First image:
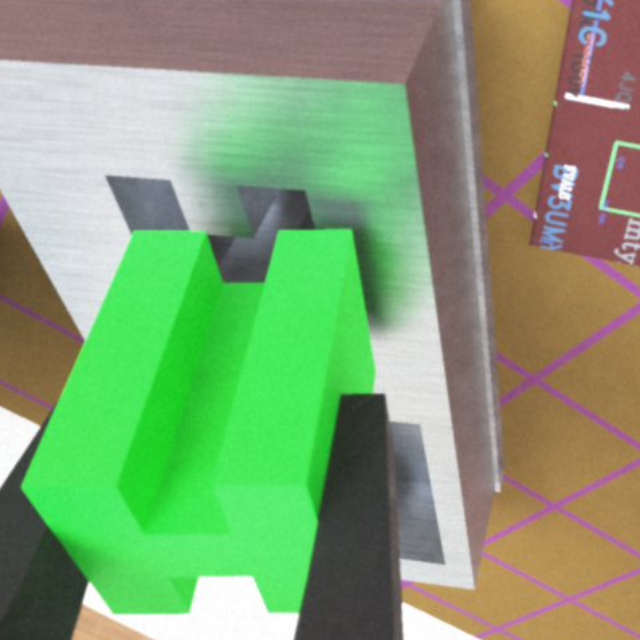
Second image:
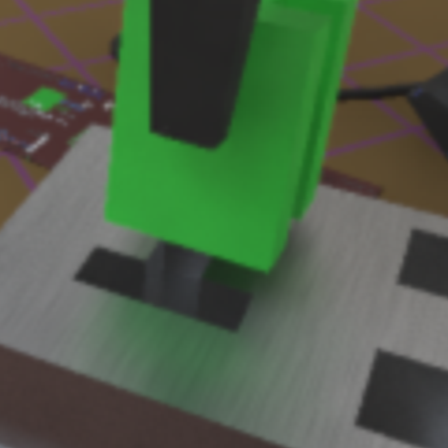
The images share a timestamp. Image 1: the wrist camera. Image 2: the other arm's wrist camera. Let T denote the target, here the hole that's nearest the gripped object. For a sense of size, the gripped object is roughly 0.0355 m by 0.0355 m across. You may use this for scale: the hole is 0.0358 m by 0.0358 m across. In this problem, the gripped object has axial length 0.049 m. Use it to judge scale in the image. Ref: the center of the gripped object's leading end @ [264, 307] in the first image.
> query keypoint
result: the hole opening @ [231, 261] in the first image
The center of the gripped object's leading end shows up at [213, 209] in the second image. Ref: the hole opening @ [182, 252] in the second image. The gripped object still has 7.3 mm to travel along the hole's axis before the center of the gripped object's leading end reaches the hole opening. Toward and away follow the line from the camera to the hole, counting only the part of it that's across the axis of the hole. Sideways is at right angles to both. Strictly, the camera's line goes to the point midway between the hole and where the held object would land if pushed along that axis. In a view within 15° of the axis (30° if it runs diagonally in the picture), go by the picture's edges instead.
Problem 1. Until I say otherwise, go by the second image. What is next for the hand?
Tilt the gripped object's tail end 3° left and 9° towards the camera, pivoting on its leading end. Shift the gripped object 6 mm left and 7 mm towards the camera. Then push it straight in.
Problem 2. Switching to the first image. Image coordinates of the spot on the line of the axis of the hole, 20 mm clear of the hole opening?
[185, 342]
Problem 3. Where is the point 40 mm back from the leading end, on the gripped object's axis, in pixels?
[213, 502]
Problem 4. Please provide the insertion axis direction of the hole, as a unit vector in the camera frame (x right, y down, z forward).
[0.16, -0.71, 0.68]
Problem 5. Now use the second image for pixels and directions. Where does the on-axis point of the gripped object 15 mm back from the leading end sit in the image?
[223, 147]
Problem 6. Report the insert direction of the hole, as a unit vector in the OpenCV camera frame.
[-0.03, 0.80, 0.59]
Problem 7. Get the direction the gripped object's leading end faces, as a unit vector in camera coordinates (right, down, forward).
[-0.09, 0.88, 0.46]
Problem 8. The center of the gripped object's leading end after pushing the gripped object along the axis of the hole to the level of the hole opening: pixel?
[210, 234]
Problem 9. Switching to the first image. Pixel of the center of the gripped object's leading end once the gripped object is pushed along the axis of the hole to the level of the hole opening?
[278, 278]
